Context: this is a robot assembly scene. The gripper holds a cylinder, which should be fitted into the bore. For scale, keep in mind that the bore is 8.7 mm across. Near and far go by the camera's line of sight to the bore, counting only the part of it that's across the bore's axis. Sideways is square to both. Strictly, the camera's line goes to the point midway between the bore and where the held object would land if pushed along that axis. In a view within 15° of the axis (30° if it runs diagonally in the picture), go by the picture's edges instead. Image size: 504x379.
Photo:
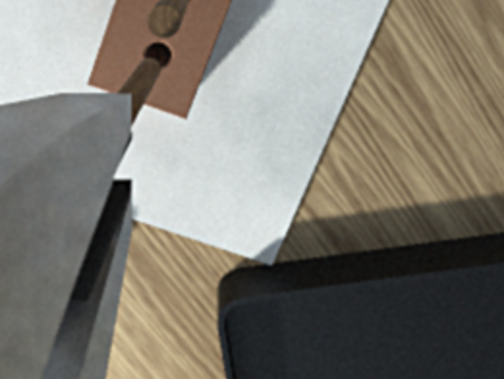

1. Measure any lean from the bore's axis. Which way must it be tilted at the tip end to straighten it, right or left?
left
